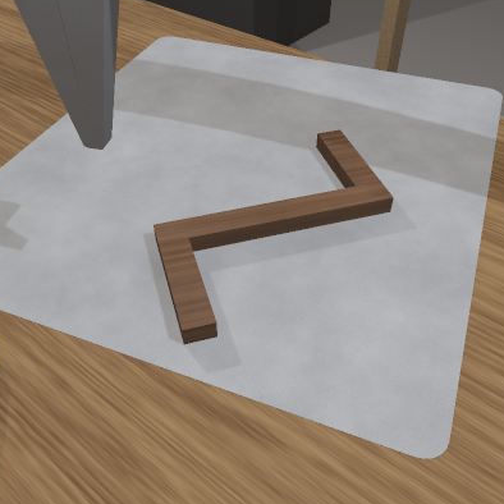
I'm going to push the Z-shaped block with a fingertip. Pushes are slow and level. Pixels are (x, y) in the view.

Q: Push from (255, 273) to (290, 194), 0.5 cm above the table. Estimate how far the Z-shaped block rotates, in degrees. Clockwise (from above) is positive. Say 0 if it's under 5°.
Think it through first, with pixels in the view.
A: In the view, it goes mostly up.
The center of mass is at (275, 218).
The push's line passes through the center of mass.
Pushing up, through the center of mass, slides it with almost no turn.
Answer: 0
